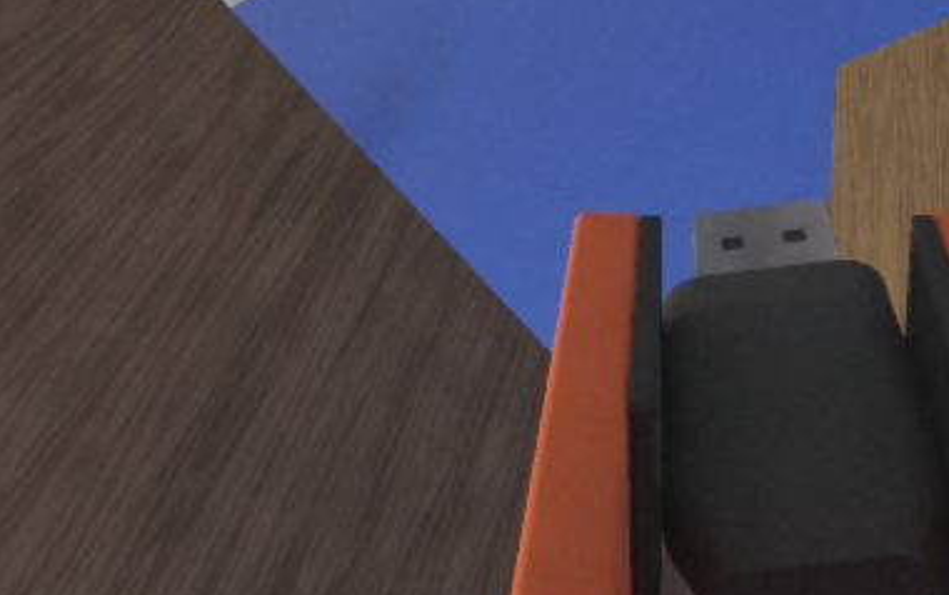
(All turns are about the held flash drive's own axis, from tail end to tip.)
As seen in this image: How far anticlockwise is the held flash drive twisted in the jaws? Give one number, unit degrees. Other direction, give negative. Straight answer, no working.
7
